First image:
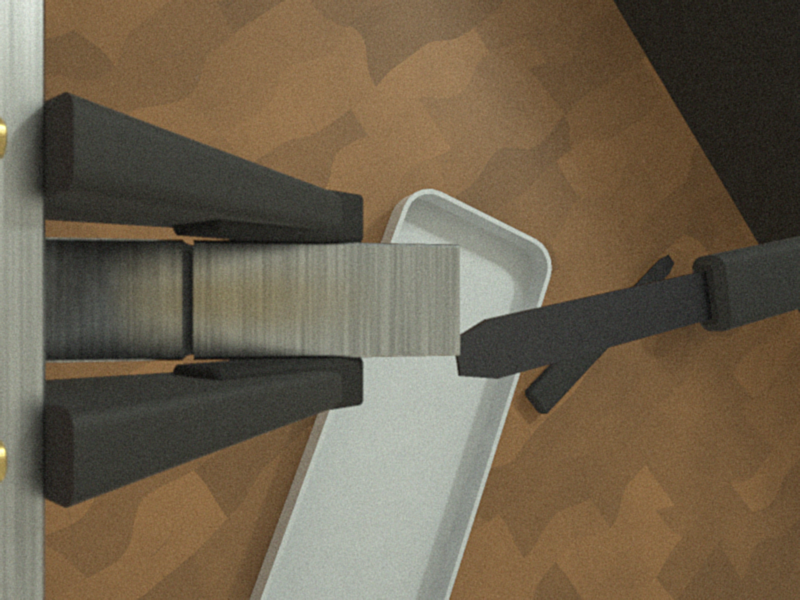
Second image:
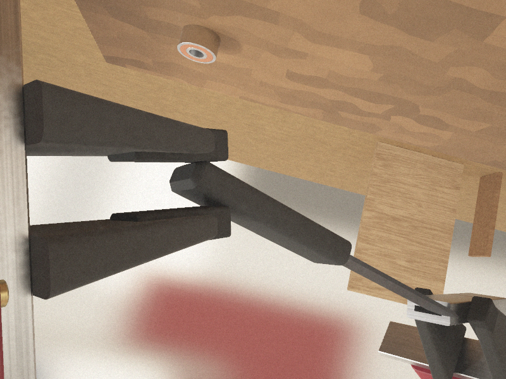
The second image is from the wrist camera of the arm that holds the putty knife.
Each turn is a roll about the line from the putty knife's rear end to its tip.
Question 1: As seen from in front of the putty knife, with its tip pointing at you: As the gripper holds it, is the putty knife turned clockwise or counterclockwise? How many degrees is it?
clockwise, 4°
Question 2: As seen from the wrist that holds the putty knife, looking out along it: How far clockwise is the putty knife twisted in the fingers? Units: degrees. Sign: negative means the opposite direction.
-4
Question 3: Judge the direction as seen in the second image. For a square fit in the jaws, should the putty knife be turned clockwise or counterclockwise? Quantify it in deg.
clockwise, 4°
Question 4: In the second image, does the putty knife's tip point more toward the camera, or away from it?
away
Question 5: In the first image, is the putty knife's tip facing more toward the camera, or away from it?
toward
